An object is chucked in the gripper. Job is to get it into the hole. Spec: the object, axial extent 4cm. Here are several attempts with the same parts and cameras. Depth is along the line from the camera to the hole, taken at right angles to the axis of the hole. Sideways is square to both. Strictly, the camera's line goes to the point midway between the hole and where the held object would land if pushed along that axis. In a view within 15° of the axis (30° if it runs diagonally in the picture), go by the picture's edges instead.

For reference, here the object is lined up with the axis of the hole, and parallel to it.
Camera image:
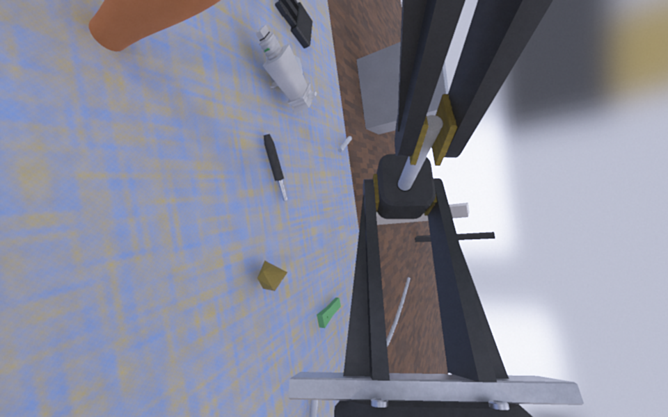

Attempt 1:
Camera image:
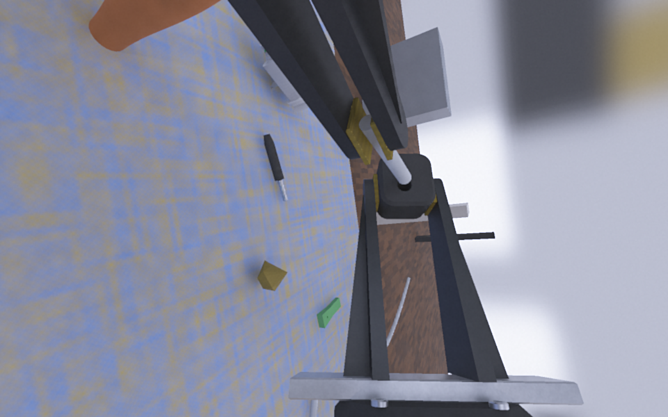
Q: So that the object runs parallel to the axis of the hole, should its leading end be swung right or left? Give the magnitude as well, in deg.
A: left, 24 deg
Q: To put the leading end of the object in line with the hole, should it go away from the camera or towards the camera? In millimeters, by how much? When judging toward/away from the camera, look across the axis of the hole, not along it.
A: towards, 1.2 mm
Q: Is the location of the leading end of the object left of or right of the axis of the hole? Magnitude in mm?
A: left, 1.0 mm
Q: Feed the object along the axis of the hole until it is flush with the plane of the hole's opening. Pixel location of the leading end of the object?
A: (403, 181)
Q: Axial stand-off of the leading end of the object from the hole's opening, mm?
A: 3.0 mm

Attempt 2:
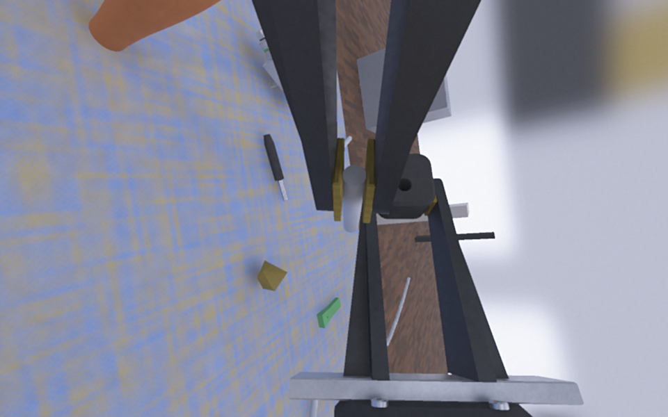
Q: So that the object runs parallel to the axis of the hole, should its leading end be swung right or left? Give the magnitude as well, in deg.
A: 0 deg
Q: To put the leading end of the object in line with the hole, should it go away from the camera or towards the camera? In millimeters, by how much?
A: away, 26.7 mm
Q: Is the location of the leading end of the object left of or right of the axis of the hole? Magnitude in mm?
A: left, 15.3 mm
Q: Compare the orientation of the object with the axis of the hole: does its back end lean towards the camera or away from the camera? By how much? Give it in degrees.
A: 0 deg
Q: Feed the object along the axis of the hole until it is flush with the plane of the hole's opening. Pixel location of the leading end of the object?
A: (350, 231)
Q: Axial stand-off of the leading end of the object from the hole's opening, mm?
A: 8.0 mm

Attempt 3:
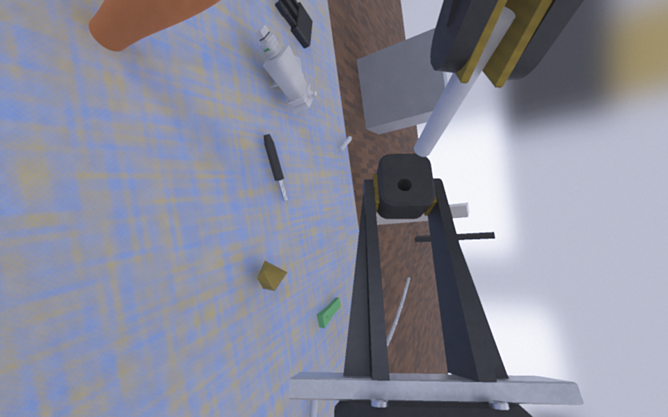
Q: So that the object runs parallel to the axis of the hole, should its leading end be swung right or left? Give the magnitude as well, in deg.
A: right, 3 deg
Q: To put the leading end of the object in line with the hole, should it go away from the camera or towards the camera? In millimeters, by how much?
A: away, 1.7 mm
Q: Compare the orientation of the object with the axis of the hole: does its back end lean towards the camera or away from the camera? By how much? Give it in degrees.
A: away, 10 deg
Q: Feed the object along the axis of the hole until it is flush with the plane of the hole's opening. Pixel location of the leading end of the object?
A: (404, 188)
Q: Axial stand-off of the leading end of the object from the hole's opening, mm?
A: 28.7 mm

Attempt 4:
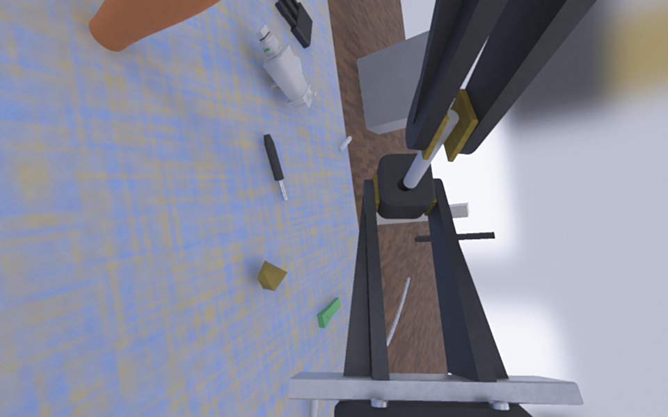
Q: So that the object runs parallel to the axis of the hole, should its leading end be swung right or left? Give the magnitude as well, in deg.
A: right, 2 deg
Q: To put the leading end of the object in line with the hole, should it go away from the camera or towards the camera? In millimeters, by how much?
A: towards, 1.0 mm
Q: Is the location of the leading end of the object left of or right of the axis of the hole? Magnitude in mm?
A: right, 1.7 mm
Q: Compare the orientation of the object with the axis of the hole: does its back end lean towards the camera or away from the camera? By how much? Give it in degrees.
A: away, 2 deg
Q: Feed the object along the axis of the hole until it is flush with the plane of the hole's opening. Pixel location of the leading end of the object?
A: (409, 184)
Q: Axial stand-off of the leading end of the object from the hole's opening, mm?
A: 2.0 mm

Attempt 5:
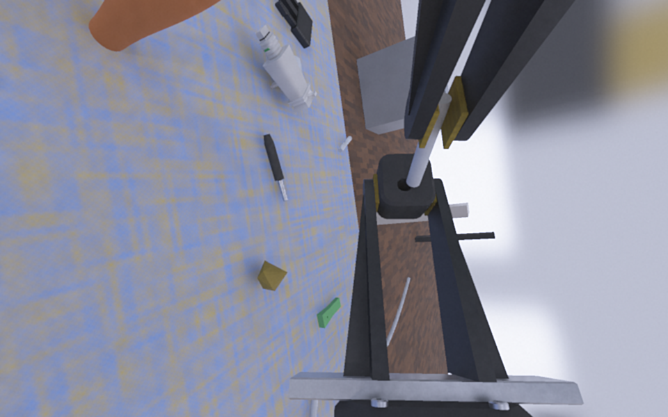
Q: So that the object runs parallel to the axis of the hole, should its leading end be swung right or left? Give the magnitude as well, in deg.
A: left, 5 deg
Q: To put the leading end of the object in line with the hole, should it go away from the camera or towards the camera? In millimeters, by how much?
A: towards, 1.9 mm
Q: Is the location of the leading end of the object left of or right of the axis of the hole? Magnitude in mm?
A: right, 2.7 mm
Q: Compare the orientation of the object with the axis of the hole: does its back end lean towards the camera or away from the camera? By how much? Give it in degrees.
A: away, 10 deg
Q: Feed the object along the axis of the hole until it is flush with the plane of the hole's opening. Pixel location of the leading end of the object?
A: (412, 183)
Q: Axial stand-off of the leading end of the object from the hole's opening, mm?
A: 1.7 mm
